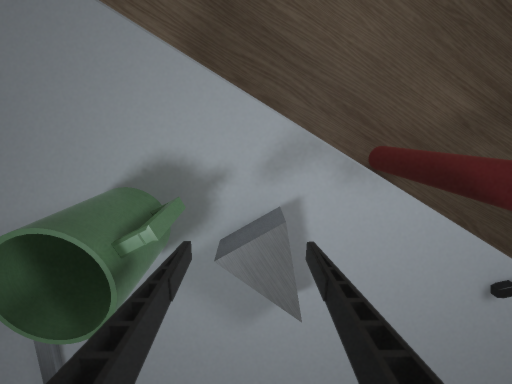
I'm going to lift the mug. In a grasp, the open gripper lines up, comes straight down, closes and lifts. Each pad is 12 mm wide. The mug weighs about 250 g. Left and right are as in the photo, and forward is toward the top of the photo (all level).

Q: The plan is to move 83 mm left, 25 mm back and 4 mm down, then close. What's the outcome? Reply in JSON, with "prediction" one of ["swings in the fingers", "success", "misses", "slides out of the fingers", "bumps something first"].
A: {"prediction": "success"}

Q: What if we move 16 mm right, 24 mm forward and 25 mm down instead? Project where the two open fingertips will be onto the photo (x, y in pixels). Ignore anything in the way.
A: (222, 199) and (323, 200)

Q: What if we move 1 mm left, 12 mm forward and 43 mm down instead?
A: (202, 208) and (292, 209)
